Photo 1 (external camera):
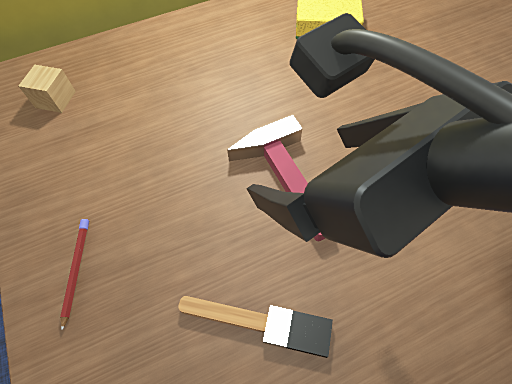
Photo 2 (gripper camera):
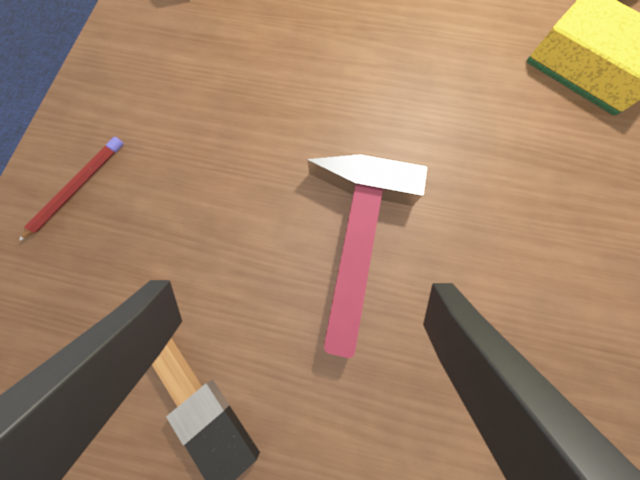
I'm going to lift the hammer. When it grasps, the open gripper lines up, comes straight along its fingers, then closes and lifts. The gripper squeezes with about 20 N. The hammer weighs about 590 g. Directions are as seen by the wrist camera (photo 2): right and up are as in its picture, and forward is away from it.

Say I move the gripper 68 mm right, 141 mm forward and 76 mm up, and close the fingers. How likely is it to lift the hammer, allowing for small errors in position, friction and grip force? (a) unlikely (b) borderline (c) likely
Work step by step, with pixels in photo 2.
Open fingertips: [328, 187] and [438, 187]
Their height above the table: 19 mm
Way in: clear.
The fingers overlap it by 14 mm from their tips.
Width at the pads: 69 mm
Once gripped, the pads press on it about 15° from head-on.
Weight: about 590 g
Center of mass: [372, 185]
The pads can hold that.
Answer: c

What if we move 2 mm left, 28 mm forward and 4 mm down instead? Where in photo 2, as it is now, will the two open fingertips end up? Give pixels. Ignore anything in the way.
[201, 297] and [401, 300]

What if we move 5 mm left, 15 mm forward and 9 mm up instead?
[183, 276] and [404, 278]

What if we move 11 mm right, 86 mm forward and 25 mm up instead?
[254, 240] and [394, 241]

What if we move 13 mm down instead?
[177, 334] and [427, 337]

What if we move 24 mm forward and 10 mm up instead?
[203, 270] and [408, 272]

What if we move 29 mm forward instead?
[206, 289] and [404, 291]

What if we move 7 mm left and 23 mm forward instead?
[188, 291] and [395, 293]

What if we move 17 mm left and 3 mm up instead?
[135, 295] and [385, 298]
